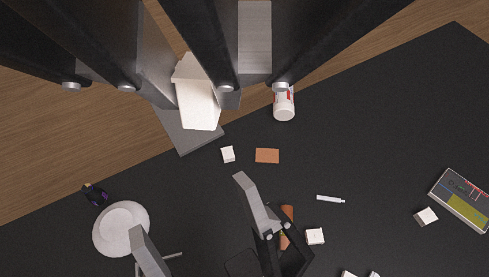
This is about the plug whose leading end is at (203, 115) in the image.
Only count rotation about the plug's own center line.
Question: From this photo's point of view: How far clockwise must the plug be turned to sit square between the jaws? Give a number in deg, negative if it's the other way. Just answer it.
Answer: -6
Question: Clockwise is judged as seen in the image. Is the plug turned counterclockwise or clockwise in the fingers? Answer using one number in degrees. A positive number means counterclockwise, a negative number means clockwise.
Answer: -6
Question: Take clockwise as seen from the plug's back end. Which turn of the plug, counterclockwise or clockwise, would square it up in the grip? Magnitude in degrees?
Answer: 6 degrees counterclockwise
